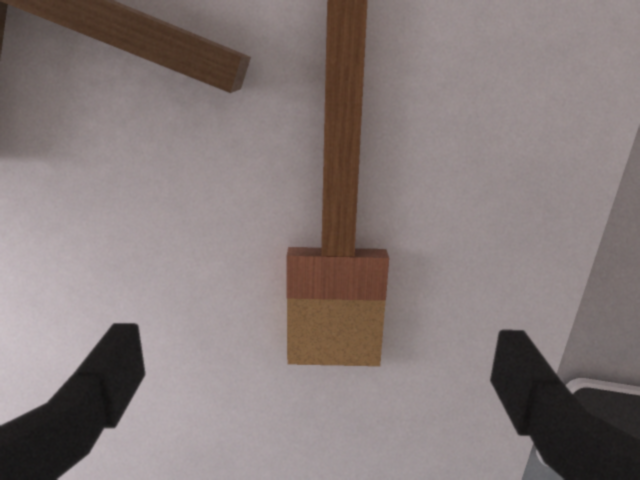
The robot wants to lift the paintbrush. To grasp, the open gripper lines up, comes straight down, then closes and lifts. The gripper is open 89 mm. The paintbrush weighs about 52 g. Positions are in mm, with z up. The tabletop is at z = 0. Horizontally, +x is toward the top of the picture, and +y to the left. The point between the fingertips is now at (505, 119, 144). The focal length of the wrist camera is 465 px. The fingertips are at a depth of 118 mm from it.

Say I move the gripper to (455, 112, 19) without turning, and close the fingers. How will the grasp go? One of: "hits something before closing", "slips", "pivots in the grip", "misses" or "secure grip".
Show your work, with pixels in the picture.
Open fingertips: (252, 293) and (416, 296)
Their height above the table: 19 mm
Way in: clear.
Between the pads: nothing. They close 6 mm short of it.
Answer: misses

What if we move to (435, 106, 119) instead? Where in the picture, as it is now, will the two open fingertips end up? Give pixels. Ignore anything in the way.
(232, 474) and (480, 478)

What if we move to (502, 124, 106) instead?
(171, 290) and (439, 294)

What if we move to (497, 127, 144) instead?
(117, 375) and (459, 381)

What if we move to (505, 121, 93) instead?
(189, 265) and (438, 270)

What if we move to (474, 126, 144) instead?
(135, 443) and (455, 449)

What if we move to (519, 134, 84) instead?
(156, 219) and (401, 223)

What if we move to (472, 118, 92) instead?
(205, 344) and (437, 348)
